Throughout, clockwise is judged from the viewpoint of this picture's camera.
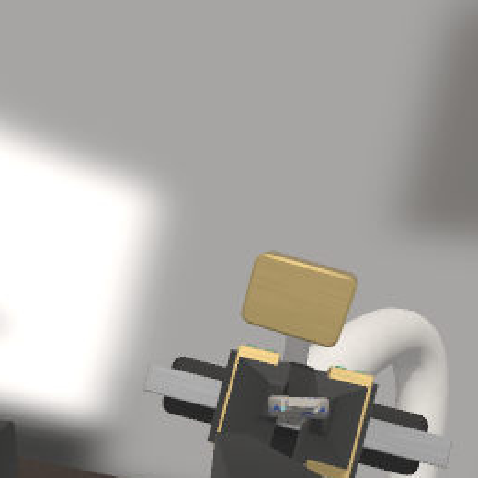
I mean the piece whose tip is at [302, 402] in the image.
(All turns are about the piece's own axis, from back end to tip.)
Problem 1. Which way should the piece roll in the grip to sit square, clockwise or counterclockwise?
Clockwise
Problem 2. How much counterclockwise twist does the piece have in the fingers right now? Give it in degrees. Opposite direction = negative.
12.2
